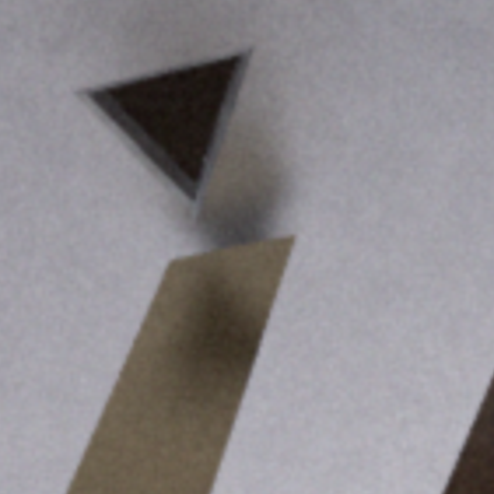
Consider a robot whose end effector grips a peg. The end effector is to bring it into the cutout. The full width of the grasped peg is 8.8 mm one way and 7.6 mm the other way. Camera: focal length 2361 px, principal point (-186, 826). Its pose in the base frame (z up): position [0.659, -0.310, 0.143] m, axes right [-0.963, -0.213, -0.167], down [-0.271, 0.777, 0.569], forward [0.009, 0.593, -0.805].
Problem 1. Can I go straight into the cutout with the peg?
Not yet. Tilt the peg's back end 6.3° to the right, pivoting on its tip. Move the peg 5.5 mm to the left and 9.6 mm toward the viewer. Then push it straight in.
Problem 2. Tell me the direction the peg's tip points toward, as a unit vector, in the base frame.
[-0.11, -0.01, -0.99]
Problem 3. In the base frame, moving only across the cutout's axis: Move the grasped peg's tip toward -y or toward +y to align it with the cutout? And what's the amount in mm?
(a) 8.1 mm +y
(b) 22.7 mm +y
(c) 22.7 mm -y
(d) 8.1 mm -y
d
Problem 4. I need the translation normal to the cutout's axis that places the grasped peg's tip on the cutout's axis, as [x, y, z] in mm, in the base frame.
[7.5, -8.1, 0.0]
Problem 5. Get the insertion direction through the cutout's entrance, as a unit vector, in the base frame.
[0.00, 0.00, -1.00]
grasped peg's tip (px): (240, 281)
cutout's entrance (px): (174, 120)
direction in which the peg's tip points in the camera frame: [0.28, -0.54, 0.80]
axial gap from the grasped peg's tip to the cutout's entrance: 4.1 mm
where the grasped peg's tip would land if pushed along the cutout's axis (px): (242, 258)
